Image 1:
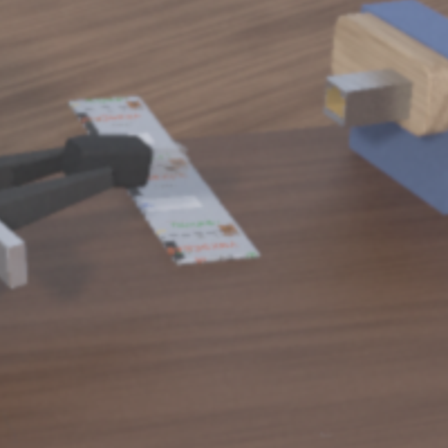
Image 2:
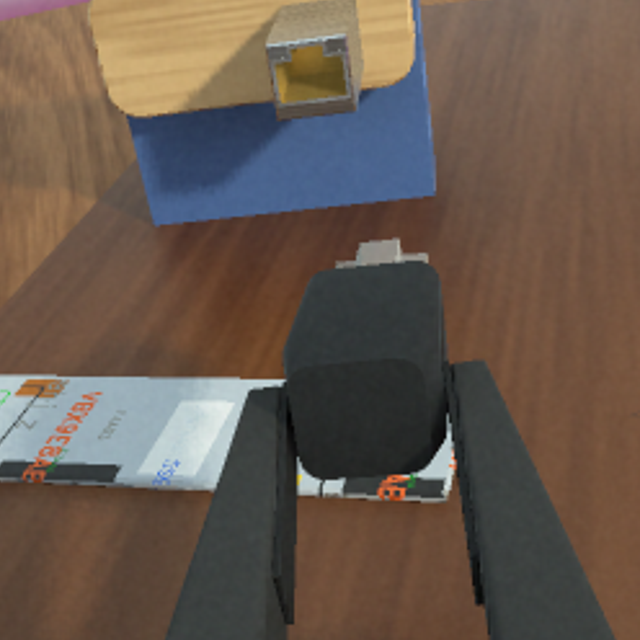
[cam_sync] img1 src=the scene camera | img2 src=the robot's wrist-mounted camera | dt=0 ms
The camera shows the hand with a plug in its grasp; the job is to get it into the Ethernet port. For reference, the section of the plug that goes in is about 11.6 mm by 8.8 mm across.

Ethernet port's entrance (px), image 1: (335, 102)
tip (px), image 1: (180, 161)
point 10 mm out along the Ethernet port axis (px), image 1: (311, 106)
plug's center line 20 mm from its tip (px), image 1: (128, 161)
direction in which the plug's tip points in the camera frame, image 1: [0.86, 0.03, 0.52]
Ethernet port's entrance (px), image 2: (310, 79)
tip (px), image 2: (385, 281)
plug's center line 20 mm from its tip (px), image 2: (374, 339)
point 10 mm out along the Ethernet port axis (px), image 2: (305, 97)
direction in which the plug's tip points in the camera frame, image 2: [0.13, -0.42, 0.90]
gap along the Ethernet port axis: 69.6 mm
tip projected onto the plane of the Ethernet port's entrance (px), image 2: (398, 101)
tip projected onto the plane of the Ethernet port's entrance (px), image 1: (356, 134)
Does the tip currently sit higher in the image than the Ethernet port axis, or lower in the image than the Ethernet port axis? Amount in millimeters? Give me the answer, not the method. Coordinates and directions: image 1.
12.1 mm lower
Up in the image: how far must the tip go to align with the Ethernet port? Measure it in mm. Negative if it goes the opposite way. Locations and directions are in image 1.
12.1
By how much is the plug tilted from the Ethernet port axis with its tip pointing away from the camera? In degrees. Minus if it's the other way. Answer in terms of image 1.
4
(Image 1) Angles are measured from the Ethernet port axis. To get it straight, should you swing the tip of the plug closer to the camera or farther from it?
closer
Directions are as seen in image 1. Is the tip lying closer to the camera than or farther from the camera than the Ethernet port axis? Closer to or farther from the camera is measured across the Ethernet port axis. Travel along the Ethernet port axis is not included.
closer
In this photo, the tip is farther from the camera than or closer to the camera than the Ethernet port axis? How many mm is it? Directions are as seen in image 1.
11.2 mm closer
